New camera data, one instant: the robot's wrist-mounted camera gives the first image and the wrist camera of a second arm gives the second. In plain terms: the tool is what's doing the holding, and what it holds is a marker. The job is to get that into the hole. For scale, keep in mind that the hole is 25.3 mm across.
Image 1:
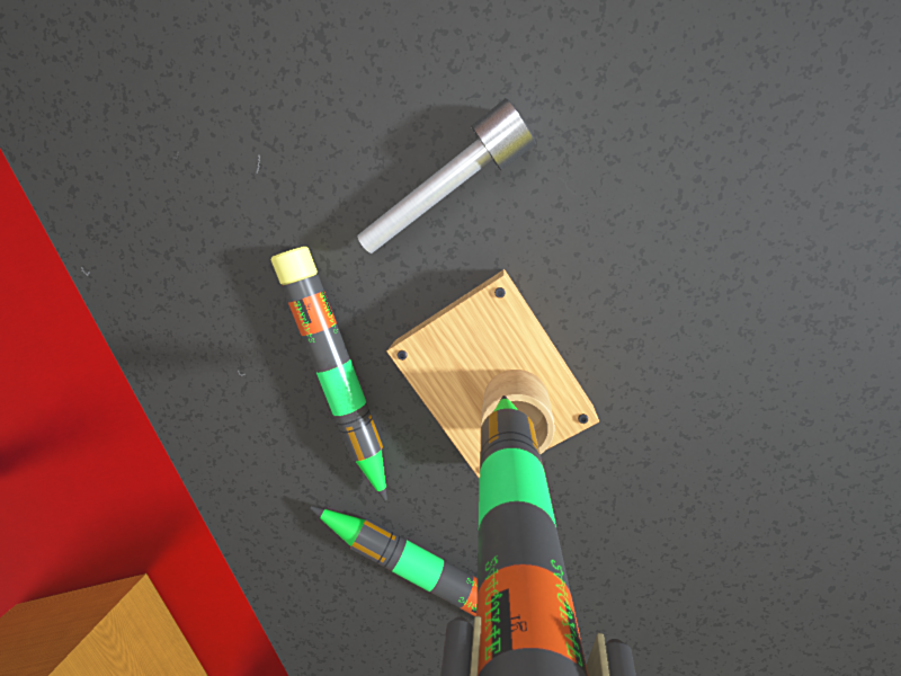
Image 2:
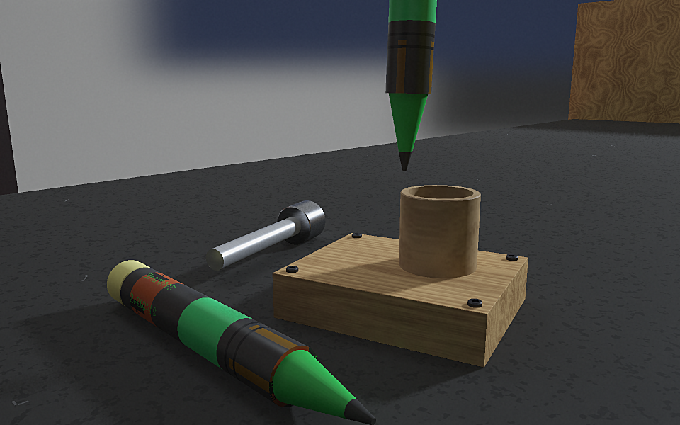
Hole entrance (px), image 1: (517, 428)
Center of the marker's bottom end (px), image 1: (504, 397)
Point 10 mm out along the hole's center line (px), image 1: (517, 440)
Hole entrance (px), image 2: (440, 192)
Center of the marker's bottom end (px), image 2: (404, 170)
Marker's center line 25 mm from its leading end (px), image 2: (407, 107)
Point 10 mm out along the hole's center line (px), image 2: (441, 166)
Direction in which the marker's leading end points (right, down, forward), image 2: [-0.03, 0.98, 0.20]
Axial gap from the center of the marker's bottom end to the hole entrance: 6.6 mm
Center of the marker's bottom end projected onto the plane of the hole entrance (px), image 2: (404, 186)
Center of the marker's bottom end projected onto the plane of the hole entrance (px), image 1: (504, 391)

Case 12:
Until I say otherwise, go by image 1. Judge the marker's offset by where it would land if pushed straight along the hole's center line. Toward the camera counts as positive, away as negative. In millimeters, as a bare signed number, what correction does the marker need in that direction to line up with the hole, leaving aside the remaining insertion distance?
-16.8

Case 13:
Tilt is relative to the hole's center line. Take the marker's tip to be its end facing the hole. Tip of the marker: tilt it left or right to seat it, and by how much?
Right by 2.6°

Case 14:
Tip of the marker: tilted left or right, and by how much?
Left by 2.6°

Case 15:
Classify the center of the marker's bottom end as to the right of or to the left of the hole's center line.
Left

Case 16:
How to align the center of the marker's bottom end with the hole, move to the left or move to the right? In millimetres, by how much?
5.0 mm right

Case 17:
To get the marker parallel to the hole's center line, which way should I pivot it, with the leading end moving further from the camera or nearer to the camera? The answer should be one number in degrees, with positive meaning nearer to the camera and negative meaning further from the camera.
0.7

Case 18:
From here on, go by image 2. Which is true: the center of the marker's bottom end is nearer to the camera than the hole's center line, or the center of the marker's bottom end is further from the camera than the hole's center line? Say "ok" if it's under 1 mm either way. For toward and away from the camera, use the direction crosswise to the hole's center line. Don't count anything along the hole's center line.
Further

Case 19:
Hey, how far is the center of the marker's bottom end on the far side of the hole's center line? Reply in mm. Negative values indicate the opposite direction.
10.2
